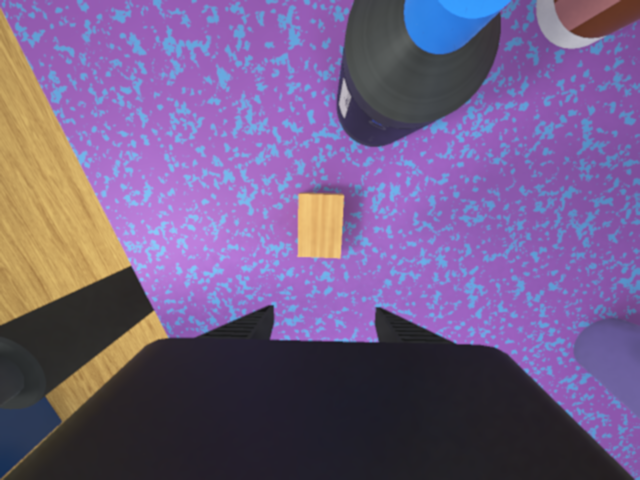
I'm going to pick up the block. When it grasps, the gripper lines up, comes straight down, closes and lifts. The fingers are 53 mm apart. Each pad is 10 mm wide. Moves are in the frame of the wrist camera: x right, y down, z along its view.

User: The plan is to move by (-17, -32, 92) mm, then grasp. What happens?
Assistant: A finger hits the block on the way in.

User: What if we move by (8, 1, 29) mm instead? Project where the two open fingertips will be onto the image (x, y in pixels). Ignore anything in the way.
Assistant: (294, 301) and (377, 303)

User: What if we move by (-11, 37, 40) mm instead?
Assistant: (268, 351) and (345, 353)
